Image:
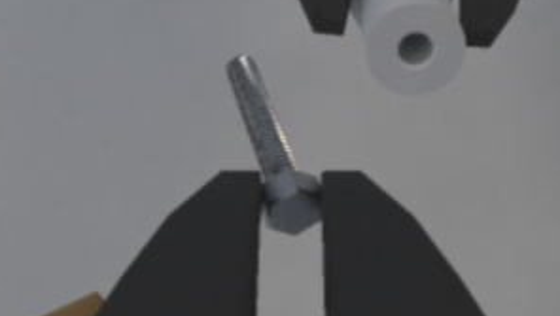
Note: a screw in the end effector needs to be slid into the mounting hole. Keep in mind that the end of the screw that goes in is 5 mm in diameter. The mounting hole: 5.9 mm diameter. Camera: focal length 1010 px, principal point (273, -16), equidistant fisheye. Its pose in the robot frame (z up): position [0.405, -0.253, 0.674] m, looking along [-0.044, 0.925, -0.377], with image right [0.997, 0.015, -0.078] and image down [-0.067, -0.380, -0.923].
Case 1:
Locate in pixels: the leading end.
(240, 66)
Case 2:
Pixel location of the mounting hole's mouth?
(415, 50)
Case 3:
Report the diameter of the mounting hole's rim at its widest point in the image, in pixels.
36
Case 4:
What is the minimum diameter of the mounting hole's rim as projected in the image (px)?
32
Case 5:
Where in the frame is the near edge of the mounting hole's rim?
(415, 34)
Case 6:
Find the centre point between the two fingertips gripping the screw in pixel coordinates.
(291, 181)
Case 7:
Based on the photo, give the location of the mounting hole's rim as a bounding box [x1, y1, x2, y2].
[398, 34, 433, 66]
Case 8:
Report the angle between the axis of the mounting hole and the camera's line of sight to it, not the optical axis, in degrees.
25
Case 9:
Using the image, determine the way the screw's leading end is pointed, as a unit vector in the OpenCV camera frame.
[-0.23, -0.47, 0.85]
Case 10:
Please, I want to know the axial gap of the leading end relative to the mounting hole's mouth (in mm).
3.5
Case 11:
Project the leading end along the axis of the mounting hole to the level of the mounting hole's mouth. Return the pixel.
(241, 57)
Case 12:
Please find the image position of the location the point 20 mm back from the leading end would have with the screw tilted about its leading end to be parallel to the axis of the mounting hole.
(233, 125)
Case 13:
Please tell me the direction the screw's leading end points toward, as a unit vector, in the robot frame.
[-0.23, 0.96, 0.13]
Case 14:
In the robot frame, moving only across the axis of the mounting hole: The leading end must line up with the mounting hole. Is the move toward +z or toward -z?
-z
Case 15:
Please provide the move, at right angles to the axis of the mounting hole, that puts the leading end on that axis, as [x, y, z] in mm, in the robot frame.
[28.7, 0.0, -0.8]
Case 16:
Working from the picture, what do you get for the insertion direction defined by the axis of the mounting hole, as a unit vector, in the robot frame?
[0.00, 1.00, -0.04]
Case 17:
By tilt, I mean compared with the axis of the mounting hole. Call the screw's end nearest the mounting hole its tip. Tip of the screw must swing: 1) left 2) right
2
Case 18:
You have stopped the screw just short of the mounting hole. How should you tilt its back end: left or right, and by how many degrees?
Left, 13°
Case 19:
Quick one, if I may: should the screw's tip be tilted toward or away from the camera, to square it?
Away
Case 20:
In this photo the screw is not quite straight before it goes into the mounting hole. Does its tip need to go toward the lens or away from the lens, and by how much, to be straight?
Away from the lens, 10°
